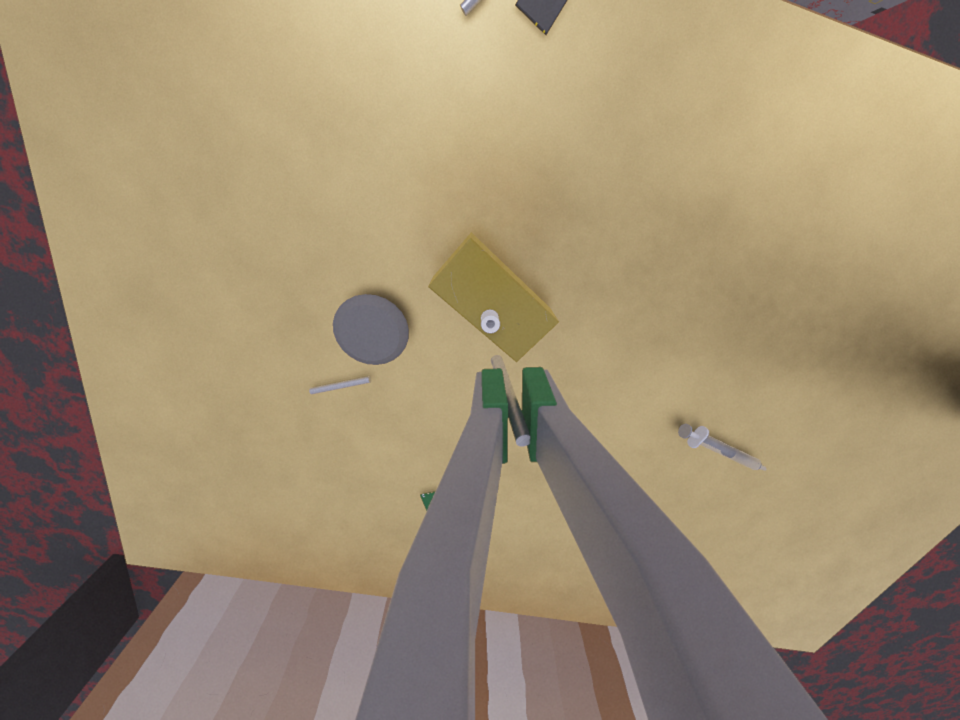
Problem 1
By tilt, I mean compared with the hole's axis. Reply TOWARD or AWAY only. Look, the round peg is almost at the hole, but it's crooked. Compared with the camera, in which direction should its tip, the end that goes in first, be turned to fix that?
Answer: AWAY
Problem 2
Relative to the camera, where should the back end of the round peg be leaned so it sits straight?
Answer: Toward the camera
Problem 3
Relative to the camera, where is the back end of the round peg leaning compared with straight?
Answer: Away from the camera
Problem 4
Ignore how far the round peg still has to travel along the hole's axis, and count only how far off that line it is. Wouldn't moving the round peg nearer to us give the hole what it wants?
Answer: No
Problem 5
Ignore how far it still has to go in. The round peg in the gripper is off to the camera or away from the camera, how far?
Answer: To the camera, 6.1 mm.
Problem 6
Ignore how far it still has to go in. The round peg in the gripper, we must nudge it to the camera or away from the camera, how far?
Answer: Away from the camera, 6.1 mm.
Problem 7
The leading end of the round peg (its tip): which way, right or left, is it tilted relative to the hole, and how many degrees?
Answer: Left, 7°
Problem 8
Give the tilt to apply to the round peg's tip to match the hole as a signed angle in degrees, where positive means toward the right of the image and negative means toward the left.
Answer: +7°
